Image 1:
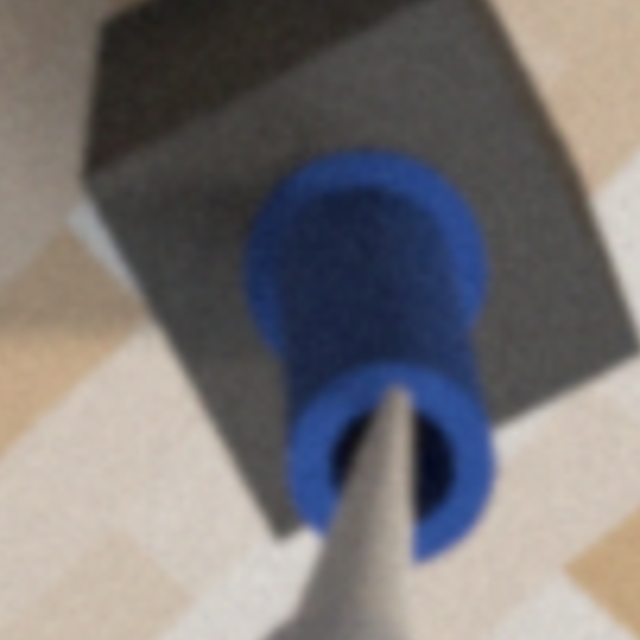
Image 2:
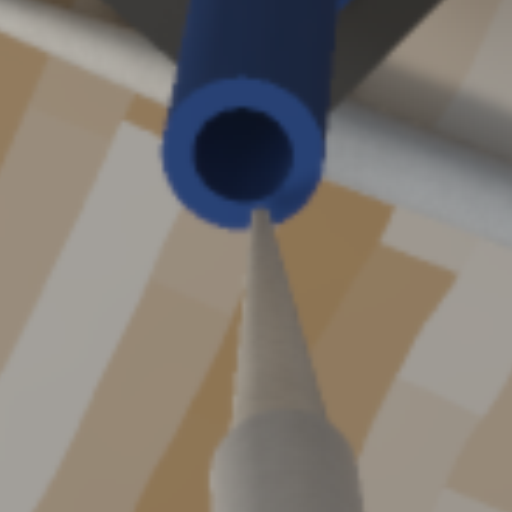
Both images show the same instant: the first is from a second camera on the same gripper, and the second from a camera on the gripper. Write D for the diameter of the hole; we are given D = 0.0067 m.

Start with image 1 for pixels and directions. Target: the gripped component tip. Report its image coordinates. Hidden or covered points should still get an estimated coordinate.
(396, 399)
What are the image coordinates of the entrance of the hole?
(392, 467)
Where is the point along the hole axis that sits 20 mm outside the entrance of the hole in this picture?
(408, 579)
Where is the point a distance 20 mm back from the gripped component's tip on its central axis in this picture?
(372, 520)
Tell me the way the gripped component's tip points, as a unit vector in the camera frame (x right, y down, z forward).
[0.10, -0.28, 0.96]
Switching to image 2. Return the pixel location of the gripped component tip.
(260, 216)
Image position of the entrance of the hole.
(242, 155)
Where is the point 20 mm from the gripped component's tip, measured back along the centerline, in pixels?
(270, 322)
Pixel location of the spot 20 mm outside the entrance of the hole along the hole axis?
(225, 275)
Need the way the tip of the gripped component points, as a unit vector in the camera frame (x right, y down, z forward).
[-0.08, -0.43, 0.90]
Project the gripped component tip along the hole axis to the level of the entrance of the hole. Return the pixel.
(261, 208)
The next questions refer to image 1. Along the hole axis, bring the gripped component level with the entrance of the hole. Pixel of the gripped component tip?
(395, 392)
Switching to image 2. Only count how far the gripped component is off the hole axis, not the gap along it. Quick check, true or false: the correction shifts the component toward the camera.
True
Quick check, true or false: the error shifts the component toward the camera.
False
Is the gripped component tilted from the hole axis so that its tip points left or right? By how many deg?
Left, 4°
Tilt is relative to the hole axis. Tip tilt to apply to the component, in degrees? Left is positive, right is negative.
-4°
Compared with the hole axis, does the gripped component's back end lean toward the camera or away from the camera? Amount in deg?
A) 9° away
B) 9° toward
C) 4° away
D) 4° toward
D
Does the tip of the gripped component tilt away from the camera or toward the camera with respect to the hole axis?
Away
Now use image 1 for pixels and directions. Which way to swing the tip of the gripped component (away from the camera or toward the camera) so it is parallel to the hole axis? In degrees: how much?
Away, 1°
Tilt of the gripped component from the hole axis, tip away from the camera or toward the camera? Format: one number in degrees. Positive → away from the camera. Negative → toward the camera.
-1
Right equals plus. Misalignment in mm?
1 mm
